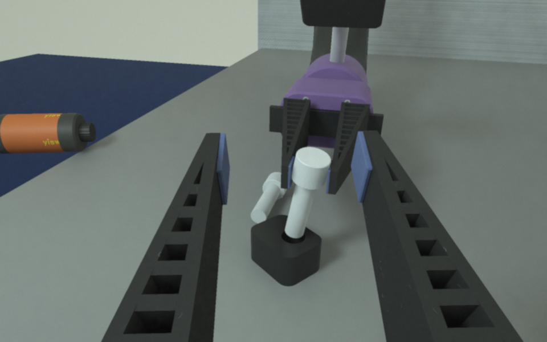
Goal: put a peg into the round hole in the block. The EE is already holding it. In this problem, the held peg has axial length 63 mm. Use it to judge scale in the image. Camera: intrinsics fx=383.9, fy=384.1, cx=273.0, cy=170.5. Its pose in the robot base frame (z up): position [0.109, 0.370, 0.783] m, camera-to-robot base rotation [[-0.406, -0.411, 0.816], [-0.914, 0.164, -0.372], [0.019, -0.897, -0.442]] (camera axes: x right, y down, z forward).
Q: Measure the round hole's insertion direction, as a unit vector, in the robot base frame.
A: [0.00, 0.00, -1.00]

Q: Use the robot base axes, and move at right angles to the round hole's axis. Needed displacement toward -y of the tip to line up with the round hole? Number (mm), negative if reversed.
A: -0.9

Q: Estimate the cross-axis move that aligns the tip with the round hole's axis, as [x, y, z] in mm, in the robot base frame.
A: [-0.5, 0.9, 0.0]

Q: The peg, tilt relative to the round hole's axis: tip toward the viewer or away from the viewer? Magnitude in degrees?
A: 10 degrees away

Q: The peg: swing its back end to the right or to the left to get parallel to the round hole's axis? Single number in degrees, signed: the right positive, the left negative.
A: -8

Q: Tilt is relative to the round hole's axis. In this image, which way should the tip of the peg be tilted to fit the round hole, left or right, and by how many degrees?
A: Right, 8 degrees

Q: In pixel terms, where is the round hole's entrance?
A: (293, 236)

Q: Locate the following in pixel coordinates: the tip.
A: (294, 231)

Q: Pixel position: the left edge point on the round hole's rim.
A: (281, 235)

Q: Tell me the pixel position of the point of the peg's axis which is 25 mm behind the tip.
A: (301, 204)

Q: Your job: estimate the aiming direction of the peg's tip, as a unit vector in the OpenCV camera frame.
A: [-0.15, 0.79, 0.59]

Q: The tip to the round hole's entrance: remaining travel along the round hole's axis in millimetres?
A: 3.9 mm

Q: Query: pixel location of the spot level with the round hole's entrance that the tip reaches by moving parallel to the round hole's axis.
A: (294, 235)

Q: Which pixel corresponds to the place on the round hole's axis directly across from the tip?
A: (293, 231)

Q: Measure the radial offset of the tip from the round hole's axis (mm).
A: 1.0
